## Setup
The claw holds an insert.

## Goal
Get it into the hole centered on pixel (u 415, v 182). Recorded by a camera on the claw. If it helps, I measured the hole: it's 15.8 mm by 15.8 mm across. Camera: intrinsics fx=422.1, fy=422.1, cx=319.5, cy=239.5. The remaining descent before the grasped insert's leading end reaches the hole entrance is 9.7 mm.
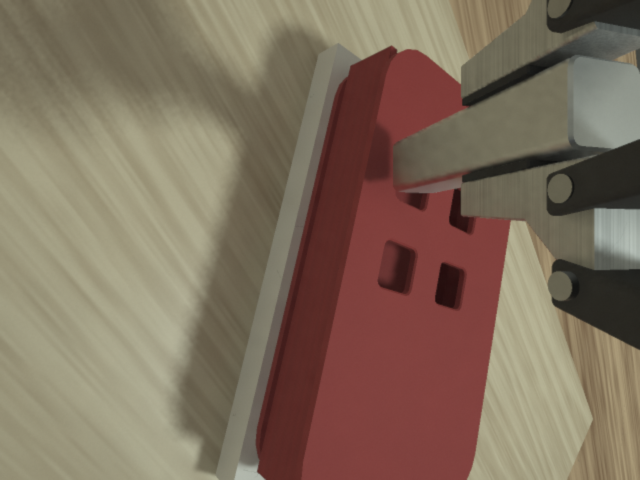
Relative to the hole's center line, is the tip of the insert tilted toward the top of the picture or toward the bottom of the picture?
Down

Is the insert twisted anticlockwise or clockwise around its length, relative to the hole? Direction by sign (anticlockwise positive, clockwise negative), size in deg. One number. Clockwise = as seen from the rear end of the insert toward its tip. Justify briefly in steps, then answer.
Across its tip, its midline runs from [414, 144] to [414, 190]
Matched to the hole, that would run from [420, 145] to [409, 189]
So it's rolled about 16° anticlockwise
Answer: 16

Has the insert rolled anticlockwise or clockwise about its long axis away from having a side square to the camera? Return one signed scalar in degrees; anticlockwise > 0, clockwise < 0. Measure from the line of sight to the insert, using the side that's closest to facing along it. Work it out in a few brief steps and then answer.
Across its tip, its midline runs from [414, 144] to [414, 190]
Square to the camera, that would run from [408, 145] to [421, 189]
So it's rolled about 19° clockwise
Answer: -19

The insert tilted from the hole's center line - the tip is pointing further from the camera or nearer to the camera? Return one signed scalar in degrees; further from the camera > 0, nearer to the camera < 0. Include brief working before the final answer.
If it were straight, the insert would be seen about 50° from end-on
It's seen about 31° from end-on
Its rear end leans 50 - 31 = 19° nearer to the camera, so its tip points further from the camera
Answer: 19

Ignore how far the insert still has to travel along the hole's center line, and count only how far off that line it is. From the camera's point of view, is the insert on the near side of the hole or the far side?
The near side.
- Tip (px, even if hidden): [414, 167]
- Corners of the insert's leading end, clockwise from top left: [393, 143], [435, 146], [435, 191], [393, 190]
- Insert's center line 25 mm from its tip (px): [464, 151]
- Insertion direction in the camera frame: [-0.60, 0.00, 0.80]
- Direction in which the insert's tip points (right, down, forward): [-0.28, 0.00, 0.96]
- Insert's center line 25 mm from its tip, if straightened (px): [489, 155]
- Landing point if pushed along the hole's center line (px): [391, 171]
